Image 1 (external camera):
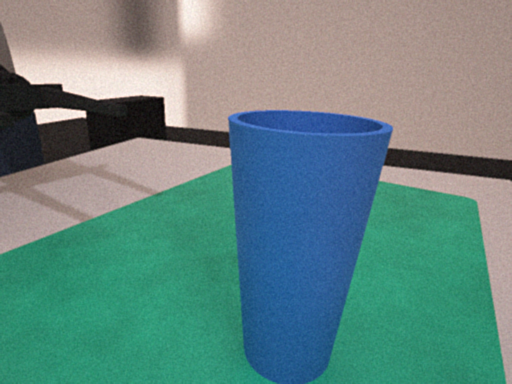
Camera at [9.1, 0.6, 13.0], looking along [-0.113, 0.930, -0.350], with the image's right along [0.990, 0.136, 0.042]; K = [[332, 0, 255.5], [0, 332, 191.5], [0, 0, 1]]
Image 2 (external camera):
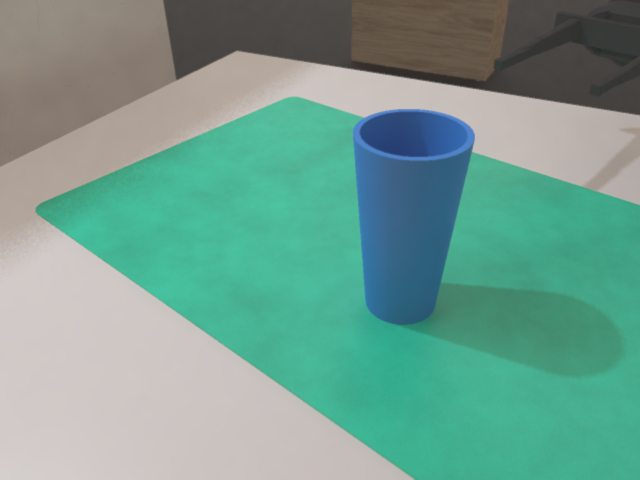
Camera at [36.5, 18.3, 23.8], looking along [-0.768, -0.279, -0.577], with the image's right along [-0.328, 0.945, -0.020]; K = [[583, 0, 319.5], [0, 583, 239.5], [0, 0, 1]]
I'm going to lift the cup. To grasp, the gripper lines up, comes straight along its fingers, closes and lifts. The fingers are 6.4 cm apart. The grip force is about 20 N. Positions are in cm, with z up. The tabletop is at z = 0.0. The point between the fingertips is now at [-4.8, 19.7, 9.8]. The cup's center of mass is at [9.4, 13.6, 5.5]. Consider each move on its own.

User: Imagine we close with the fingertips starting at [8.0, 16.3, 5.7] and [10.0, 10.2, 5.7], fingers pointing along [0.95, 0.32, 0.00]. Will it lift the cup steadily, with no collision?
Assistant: Yes

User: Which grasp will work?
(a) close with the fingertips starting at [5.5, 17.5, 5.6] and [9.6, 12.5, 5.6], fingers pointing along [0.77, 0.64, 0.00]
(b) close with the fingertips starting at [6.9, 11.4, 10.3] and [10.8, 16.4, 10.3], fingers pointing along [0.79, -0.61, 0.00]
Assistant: (b)

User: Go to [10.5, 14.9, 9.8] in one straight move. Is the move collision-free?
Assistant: No

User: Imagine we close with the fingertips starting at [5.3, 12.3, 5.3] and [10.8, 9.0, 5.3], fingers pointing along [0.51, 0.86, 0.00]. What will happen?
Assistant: The fingers miss it, and close on air.

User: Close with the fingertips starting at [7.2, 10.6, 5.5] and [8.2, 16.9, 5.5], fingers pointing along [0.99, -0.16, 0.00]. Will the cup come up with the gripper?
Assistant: No

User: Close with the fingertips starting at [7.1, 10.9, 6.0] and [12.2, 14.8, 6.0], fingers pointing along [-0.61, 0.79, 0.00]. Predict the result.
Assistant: It's held firmly, and lifts cleanly.

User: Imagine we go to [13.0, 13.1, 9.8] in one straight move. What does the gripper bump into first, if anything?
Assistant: The cup

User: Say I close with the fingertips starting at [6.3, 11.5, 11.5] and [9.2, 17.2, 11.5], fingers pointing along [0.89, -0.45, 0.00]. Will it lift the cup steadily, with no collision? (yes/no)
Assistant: no

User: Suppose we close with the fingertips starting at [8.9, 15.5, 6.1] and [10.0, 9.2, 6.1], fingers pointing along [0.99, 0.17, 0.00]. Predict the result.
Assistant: A finger hits the cup on the way in.

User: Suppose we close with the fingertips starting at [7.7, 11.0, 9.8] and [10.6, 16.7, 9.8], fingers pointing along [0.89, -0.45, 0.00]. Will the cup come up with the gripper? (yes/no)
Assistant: yes

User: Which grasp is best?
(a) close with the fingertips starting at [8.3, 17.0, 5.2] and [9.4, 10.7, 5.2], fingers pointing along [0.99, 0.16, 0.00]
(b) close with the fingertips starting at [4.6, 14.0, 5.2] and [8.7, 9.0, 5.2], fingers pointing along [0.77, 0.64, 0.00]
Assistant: (a)

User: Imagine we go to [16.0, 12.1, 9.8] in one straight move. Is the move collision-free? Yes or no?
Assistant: No
